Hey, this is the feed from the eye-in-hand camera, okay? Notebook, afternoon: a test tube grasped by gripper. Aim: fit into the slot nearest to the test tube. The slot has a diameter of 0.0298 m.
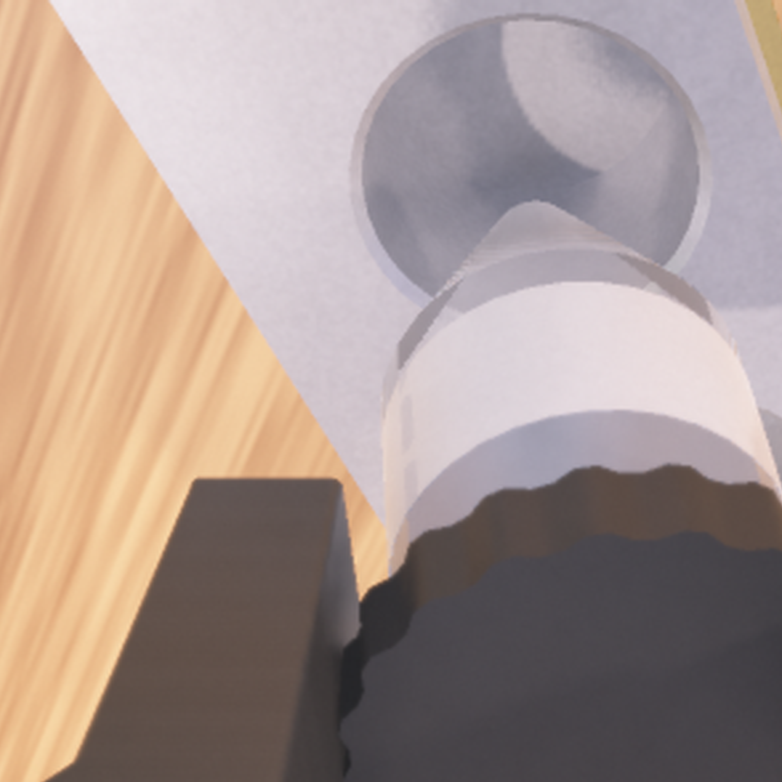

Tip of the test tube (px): [534, 237]
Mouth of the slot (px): [531, 189]
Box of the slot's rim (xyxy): [361, 25, 700, 332]
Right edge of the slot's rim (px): [700, 184]
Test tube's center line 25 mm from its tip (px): [565, 411]
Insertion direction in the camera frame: [-0.06, -0.70, 0.72]
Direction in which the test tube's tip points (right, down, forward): [-0.13, -0.69, 0.71]
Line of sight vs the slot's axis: 29.3°
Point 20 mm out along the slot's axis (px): [537, 317]
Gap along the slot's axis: 6.5 mm
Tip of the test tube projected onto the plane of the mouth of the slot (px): [532, 198]
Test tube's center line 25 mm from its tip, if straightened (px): [541, 412]
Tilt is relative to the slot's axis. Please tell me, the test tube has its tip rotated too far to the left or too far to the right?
Too far to the left.
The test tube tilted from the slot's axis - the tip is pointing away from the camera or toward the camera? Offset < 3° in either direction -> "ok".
ok
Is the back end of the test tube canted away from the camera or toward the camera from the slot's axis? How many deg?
0.0°
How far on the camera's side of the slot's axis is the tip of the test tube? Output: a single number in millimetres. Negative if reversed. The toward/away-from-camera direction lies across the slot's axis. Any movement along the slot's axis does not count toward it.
-0.8
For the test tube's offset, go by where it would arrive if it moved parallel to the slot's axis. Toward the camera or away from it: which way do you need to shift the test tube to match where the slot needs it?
Toward
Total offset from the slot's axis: 0.8 mm
